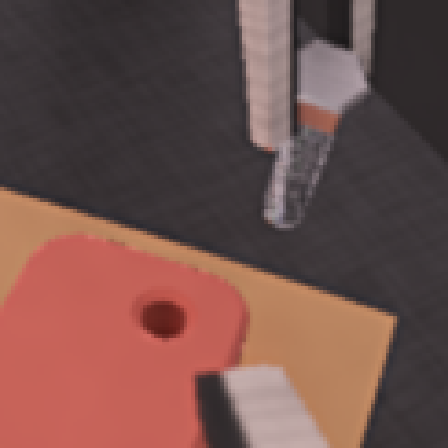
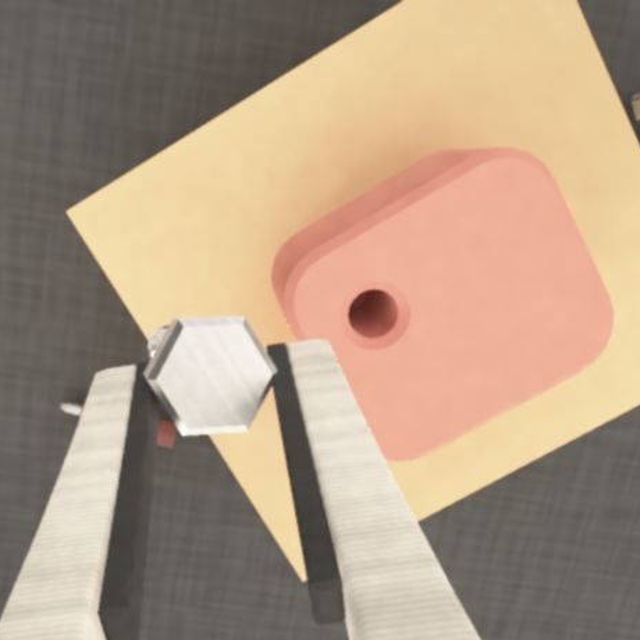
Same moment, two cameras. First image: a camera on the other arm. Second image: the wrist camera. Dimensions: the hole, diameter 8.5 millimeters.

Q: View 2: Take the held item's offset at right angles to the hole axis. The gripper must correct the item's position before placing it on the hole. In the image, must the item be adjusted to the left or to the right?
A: To the right

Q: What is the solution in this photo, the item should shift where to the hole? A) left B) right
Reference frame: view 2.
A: B

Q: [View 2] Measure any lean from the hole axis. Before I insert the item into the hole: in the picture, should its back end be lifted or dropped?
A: Dropped

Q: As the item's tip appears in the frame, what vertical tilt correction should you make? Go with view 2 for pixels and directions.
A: Tip tilted up

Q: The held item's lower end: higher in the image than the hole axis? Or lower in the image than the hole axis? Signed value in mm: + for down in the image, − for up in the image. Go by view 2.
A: 5

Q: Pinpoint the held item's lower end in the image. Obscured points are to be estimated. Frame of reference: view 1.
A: [283, 209]

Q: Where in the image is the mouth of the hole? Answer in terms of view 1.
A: [164, 313]

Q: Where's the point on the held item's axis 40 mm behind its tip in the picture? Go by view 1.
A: [323, 89]

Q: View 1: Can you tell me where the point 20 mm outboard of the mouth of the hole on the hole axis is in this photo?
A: [174, 239]

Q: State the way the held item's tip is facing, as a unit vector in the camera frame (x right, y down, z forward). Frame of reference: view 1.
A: [0.03, 0.32, 0.95]

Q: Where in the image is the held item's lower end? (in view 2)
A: [171, 347]

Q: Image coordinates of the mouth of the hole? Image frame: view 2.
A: [375, 315]

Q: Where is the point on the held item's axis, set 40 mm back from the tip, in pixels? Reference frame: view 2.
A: [208, 372]

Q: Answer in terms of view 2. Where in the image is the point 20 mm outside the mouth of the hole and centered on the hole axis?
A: [405, 345]

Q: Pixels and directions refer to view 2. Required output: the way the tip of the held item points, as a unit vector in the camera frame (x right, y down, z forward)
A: [-0.17, -0.07, 0.98]

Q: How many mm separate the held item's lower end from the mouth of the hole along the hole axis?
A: 1 mm

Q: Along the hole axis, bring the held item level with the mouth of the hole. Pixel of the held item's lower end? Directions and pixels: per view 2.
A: [171, 346]

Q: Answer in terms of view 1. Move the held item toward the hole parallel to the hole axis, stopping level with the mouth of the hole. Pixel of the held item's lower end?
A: [282, 212]
